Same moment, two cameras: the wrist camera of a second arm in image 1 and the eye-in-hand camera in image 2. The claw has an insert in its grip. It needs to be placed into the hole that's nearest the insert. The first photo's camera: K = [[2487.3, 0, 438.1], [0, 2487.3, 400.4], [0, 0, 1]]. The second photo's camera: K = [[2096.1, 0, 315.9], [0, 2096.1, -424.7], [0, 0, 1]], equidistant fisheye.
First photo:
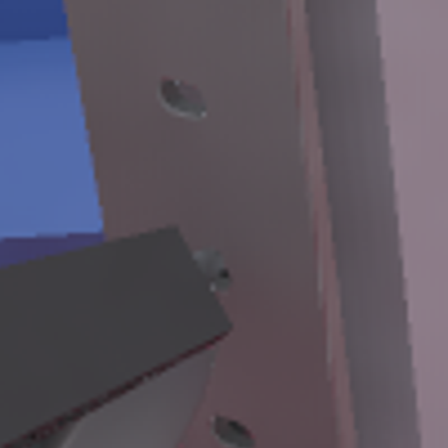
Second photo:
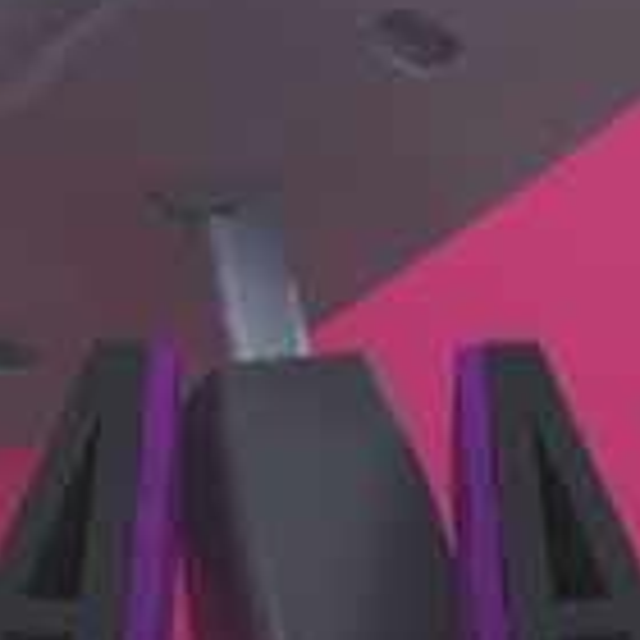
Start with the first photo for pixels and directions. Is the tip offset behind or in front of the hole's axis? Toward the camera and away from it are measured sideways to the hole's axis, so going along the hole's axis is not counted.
In front
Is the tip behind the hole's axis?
No
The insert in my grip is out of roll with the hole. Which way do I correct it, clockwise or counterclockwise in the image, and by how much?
Clockwise, by 27°.
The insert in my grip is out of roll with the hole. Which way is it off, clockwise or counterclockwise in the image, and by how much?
Counterclockwise, by 27°.
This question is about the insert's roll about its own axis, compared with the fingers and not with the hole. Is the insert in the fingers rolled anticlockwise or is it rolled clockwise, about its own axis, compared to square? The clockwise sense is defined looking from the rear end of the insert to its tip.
Clockwise
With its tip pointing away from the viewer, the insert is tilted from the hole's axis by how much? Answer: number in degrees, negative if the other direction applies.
10
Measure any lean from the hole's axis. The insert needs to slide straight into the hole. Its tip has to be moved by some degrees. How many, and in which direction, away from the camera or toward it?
10 degrees, toward the camera.
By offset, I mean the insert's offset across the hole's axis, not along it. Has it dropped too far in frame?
No
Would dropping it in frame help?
Yes
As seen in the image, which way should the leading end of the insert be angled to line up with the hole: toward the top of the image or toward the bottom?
bottom
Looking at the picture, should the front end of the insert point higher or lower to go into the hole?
lower
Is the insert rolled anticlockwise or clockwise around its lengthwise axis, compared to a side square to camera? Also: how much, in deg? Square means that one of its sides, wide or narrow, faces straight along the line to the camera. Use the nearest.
Can't tell exactly from this view: somewhere between 39 degrees clockwise and 7 degrees clockwise. I'd look again from closer, or from another side.
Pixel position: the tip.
[203, 262]
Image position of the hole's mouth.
[207, 273]
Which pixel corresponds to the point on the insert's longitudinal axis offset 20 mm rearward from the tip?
[131, 372]
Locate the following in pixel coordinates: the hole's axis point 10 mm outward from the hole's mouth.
[148, 312]
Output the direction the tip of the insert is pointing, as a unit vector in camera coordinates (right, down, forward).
[0.32, -0.64, 0.70]
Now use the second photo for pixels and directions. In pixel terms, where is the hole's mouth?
[191, 211]
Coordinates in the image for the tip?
[237, 221]
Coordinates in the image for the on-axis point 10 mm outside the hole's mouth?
[198, 321]
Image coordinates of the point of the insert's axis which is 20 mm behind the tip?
[295, 486]
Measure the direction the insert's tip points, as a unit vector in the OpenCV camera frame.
[-0.21, -0.77, 0.61]
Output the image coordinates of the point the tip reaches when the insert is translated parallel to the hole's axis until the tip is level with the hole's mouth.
[235, 200]
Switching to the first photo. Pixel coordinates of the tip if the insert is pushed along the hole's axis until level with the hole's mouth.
[214, 255]
